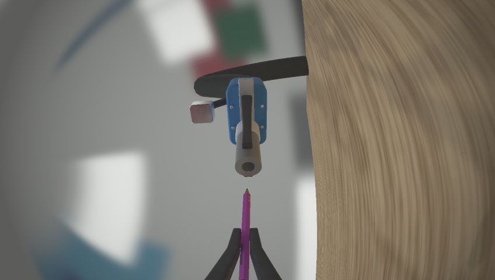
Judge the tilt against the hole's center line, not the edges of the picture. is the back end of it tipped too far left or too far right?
left
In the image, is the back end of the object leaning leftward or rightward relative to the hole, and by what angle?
Leftward, 1.7°
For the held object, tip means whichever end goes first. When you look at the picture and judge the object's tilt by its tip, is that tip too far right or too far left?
The tip is too far right.
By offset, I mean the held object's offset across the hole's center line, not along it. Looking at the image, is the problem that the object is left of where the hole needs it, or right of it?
It's left of it.
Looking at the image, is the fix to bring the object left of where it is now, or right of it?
The fix is to bring it right.
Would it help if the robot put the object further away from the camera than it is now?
No
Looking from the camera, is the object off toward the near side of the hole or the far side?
Far side
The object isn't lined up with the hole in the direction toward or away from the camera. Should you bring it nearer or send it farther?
Nearer
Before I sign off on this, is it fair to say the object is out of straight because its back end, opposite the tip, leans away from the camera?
No
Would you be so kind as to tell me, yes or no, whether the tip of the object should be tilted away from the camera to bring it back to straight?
No
